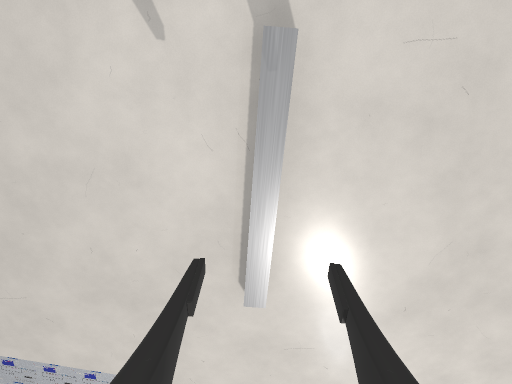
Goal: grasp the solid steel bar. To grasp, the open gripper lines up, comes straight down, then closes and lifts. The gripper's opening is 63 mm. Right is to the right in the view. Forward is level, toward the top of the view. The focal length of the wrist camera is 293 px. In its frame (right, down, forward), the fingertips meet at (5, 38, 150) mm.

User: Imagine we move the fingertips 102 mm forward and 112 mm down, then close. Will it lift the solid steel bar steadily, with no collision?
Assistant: No
